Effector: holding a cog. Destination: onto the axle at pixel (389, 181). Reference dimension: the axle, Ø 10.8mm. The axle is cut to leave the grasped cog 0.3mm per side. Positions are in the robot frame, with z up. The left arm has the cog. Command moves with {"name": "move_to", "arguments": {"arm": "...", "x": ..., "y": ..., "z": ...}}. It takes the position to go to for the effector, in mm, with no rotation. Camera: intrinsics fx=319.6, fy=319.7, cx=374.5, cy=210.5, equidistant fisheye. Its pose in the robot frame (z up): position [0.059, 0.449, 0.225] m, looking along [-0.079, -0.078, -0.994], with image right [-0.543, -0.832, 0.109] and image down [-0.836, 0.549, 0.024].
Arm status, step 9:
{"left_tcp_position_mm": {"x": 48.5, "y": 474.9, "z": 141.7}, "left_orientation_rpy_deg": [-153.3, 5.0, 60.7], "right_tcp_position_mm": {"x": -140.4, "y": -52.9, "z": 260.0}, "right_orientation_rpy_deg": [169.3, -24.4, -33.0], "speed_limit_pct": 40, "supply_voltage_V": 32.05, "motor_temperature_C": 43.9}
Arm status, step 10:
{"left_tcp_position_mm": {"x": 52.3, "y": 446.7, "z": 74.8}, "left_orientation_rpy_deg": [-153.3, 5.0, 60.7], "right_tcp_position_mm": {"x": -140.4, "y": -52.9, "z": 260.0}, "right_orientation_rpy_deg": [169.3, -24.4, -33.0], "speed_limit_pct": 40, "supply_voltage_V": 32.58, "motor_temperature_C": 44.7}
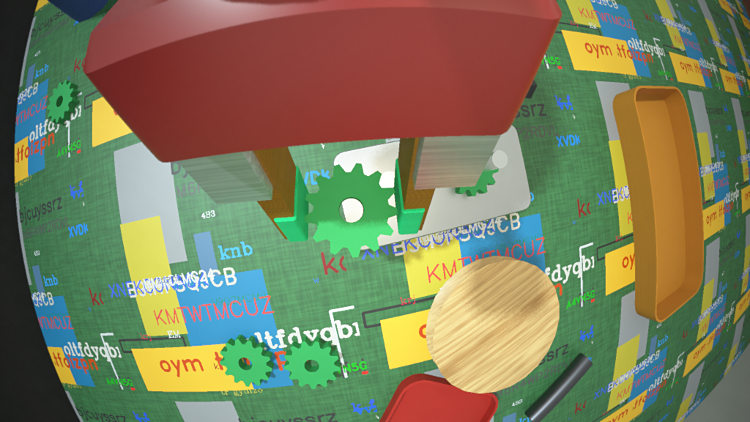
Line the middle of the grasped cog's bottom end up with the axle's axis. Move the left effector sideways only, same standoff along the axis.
{"name": "move_to", "arguments": {"arm": "left", "x": 53.4, "y": 420.7, "z": 74.8}}
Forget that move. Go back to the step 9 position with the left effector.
{"name": "move_to", "arguments": {"arm": "left", "x": 48.5, "y": 474.9, "z": 141.7}}
